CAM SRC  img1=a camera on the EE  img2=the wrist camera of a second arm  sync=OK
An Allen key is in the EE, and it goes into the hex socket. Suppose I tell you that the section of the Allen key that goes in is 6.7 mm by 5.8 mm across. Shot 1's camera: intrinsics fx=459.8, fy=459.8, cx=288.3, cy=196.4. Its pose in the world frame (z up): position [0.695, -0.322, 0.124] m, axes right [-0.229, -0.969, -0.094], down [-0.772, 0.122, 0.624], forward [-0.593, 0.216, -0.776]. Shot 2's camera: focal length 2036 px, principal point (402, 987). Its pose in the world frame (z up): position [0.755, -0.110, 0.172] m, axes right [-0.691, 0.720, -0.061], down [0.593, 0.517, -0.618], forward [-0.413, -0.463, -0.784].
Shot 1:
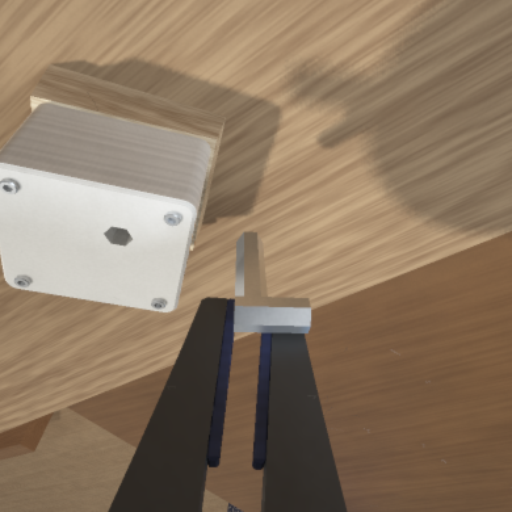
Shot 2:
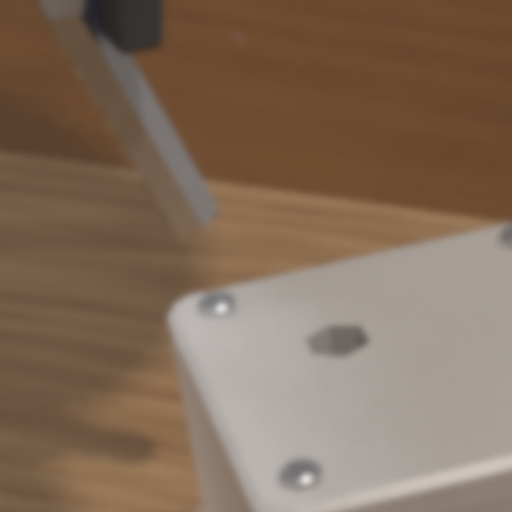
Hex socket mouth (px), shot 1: (118, 236)
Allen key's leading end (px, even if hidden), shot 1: (249, 241)
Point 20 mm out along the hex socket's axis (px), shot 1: (93, 300)
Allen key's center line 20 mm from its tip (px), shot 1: (250, 282)
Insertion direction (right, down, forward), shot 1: [0.00, -0.65, 0.76]
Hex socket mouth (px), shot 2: (337, 340)
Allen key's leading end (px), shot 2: (195, 221)
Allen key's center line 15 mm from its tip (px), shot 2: (131, 111)
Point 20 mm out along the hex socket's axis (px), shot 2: (315, 159)
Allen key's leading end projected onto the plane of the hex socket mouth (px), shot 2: (197, 230)
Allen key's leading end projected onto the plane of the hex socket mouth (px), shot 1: (250, 238)
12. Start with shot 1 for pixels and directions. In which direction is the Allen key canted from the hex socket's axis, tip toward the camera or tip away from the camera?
Away
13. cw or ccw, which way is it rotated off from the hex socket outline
ccw
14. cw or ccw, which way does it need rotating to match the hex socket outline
cw
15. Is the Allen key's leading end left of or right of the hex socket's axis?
Right
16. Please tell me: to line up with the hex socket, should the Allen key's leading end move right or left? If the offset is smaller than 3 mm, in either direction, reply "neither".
Left
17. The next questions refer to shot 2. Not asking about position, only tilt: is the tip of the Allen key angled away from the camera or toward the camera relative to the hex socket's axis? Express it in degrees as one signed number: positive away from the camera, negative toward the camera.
4
